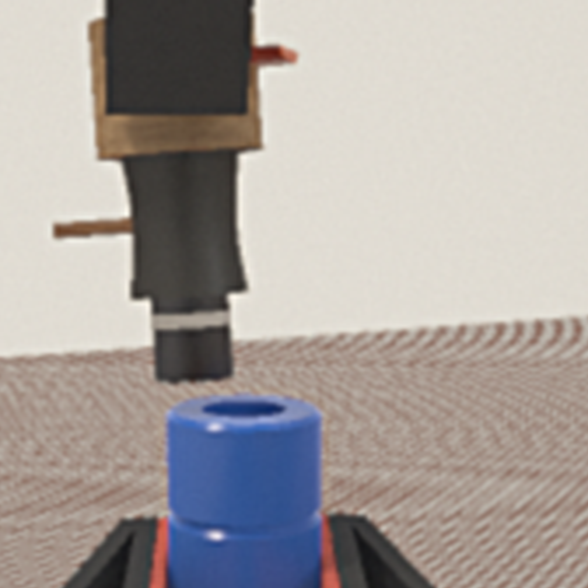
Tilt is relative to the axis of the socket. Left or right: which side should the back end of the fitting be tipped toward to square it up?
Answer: Right

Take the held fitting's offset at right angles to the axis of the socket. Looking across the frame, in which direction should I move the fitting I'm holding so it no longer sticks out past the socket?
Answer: To the right.

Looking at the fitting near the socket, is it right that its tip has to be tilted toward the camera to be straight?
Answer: No

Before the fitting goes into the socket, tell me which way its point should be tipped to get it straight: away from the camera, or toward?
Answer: Away
